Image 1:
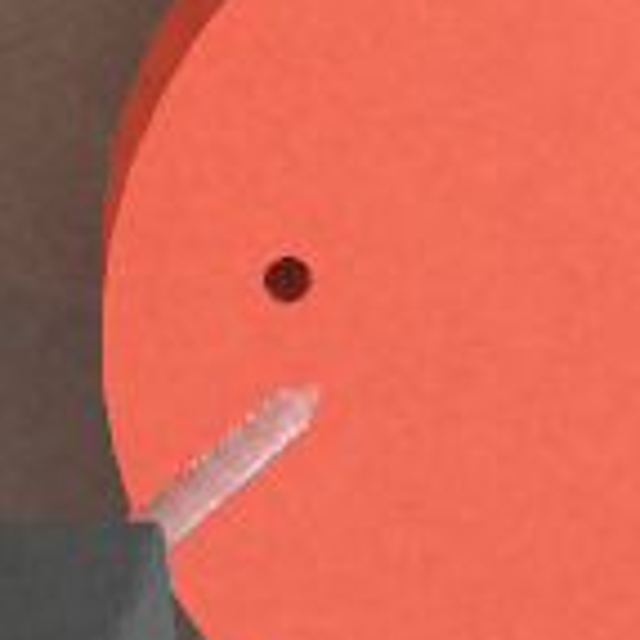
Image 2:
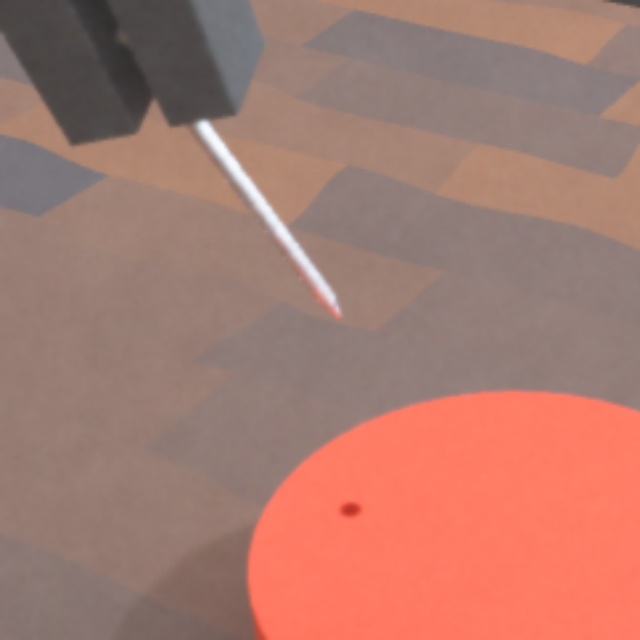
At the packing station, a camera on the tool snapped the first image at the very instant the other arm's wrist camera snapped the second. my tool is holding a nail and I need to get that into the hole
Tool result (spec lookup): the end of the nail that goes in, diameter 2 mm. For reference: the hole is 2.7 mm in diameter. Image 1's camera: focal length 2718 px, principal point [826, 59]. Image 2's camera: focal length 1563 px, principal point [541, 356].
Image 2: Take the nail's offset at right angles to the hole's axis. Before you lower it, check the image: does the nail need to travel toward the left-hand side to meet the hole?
Yes
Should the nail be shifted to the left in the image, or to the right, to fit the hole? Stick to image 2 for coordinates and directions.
It should be shifted to the left.
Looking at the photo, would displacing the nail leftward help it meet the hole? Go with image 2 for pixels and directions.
Yes
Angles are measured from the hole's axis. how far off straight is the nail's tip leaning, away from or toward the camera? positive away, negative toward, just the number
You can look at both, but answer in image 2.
-5°
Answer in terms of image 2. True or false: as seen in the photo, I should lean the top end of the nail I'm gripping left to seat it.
False
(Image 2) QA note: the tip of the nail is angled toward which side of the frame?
Right
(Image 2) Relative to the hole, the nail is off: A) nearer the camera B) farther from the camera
B
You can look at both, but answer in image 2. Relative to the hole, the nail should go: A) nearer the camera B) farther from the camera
A
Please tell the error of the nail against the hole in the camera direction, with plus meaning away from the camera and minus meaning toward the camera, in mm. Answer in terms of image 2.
+2.6 mm
